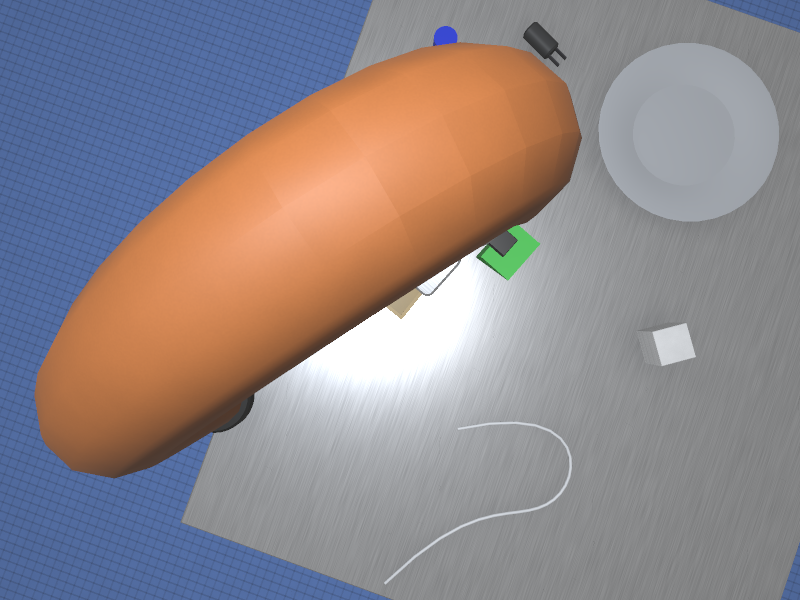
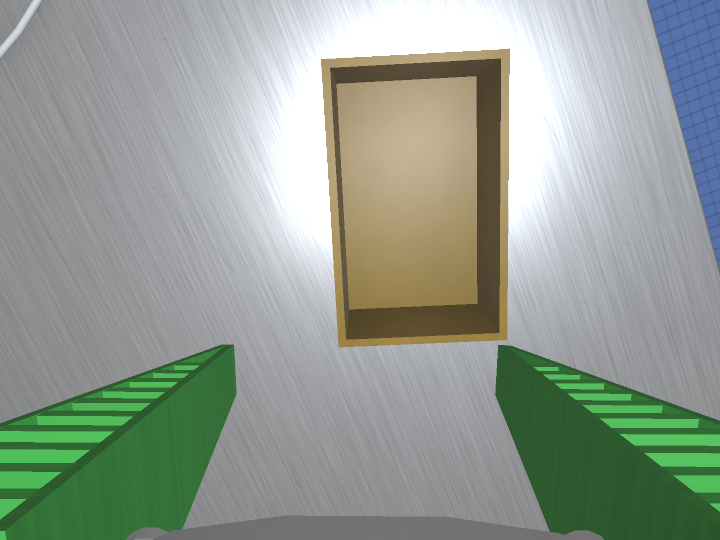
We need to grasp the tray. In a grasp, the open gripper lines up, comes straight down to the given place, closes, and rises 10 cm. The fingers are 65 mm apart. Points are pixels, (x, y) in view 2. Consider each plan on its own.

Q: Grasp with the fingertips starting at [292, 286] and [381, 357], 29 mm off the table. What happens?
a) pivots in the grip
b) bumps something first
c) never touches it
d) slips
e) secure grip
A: d

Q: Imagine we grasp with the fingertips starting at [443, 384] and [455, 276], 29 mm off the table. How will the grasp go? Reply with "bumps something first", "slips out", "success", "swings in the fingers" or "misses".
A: success

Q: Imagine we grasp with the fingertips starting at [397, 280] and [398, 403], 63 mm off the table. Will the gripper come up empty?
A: Yes

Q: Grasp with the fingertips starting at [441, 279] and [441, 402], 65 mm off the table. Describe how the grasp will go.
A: The fingers miss it, and close on air.

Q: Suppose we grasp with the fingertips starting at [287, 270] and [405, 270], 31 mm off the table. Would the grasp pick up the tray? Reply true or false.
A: true

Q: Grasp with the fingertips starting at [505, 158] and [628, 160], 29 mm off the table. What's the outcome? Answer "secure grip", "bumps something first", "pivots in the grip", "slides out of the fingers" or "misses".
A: bumps something first

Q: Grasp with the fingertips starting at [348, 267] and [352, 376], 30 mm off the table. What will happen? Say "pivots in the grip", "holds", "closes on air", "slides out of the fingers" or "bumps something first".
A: bumps something first

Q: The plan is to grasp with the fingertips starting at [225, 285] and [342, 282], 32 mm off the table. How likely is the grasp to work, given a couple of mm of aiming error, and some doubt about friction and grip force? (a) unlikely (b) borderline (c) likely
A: b
